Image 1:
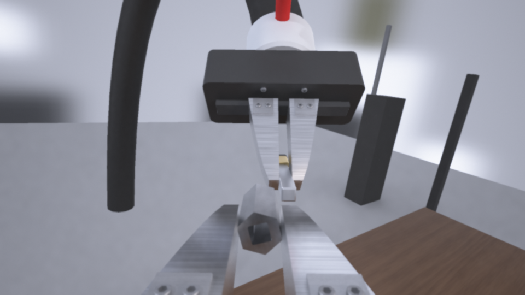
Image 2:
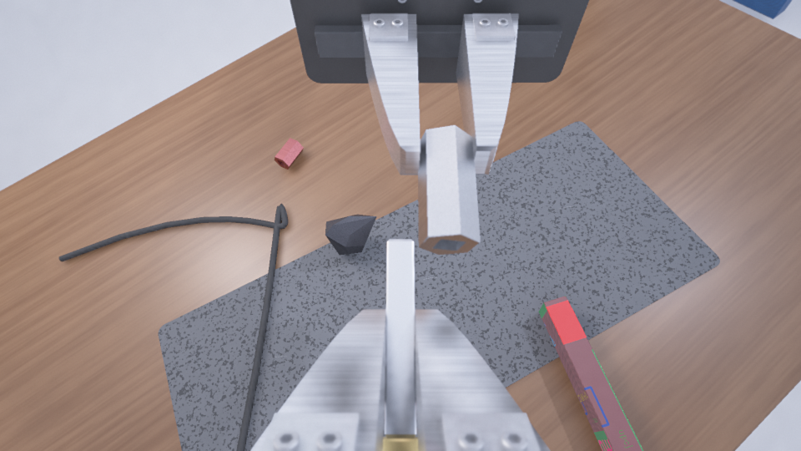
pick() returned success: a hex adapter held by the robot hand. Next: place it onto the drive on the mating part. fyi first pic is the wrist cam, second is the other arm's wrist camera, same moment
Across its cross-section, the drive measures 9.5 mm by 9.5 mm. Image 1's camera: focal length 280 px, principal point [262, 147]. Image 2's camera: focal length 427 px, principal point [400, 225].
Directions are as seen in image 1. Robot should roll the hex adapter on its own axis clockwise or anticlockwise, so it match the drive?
clockwise
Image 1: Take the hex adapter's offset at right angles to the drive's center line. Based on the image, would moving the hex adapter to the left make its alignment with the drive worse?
Yes
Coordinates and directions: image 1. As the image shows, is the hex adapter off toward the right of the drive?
No
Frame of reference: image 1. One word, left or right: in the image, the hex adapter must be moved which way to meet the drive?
right
